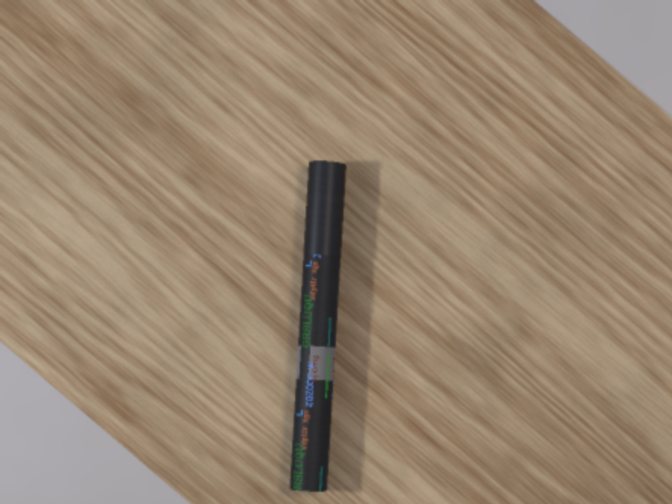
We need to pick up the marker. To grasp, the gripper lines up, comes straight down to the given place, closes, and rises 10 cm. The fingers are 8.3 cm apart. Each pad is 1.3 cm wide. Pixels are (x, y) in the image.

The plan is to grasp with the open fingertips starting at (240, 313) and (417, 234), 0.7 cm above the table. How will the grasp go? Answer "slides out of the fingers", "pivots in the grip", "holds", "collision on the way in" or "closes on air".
holds
